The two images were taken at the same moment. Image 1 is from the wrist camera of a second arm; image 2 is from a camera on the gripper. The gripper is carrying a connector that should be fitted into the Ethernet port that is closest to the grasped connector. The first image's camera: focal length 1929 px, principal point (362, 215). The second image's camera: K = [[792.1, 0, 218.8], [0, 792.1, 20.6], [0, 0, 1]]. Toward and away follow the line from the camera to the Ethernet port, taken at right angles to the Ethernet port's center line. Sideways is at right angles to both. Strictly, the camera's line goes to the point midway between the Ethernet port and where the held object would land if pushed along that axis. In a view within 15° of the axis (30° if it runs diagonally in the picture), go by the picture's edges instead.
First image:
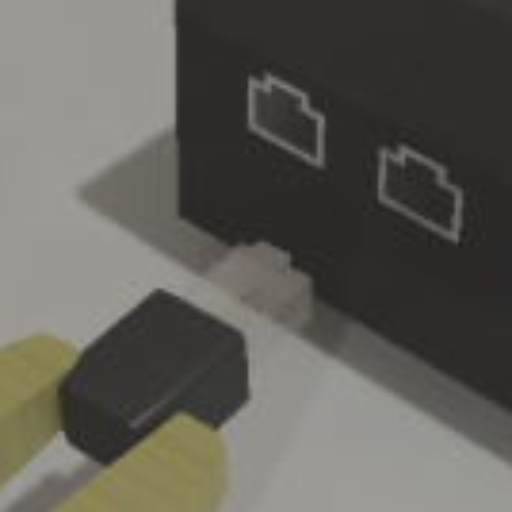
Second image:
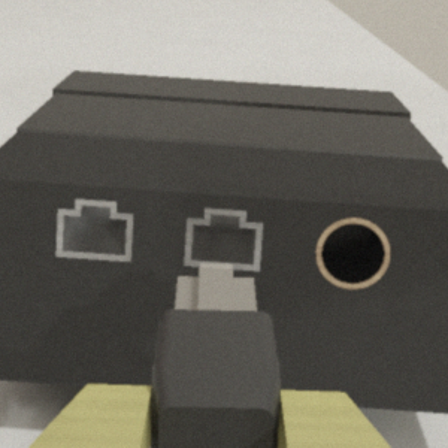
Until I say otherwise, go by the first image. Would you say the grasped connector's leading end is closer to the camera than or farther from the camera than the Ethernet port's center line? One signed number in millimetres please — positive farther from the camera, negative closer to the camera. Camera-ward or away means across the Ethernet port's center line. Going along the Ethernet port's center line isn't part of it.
-3
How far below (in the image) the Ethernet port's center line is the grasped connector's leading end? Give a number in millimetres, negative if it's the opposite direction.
-3
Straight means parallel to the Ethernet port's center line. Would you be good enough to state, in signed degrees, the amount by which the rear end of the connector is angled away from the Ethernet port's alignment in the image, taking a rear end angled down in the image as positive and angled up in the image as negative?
+3°
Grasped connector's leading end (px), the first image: (278, 278)
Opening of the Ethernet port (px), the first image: (419, 194)
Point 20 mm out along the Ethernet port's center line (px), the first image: (330, 265)
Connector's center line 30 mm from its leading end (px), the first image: (125, 413)
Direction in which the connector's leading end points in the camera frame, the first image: [0.60, -0.53, 0.61]
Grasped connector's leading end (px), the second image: (215, 296)
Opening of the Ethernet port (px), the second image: (223, 244)
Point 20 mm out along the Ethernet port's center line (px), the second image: (220, 291)
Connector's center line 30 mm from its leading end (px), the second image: (215, 424)
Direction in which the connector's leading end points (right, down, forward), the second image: [-0.01, -0.16, 0.99]
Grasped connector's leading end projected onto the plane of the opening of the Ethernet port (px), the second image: (220, 224)
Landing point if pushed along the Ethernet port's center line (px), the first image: (416, 170)
